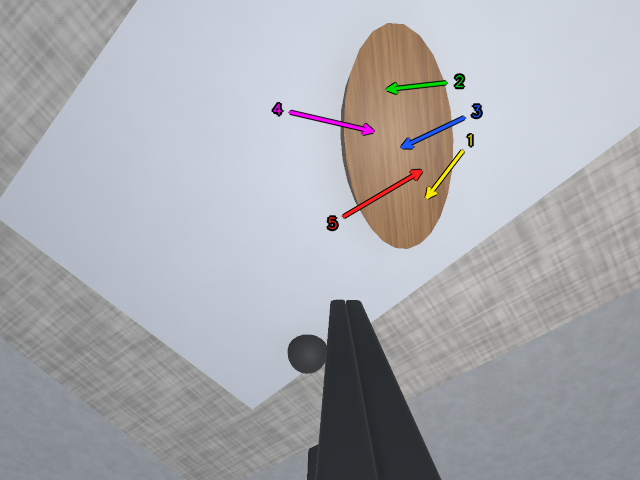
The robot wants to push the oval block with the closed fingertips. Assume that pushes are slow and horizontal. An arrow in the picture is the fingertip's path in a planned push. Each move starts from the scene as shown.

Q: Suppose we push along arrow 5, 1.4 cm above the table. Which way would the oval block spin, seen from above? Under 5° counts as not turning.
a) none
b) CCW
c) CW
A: b

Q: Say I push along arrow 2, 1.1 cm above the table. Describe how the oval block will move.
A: It slides, and turns counterclockwise by about 25° (seen from above).
